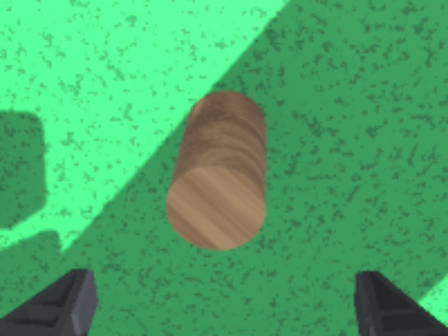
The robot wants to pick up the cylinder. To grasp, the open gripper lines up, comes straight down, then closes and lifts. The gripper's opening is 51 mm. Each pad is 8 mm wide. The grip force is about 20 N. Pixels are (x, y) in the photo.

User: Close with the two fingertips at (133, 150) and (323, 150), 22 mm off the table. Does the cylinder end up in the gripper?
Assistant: Yes
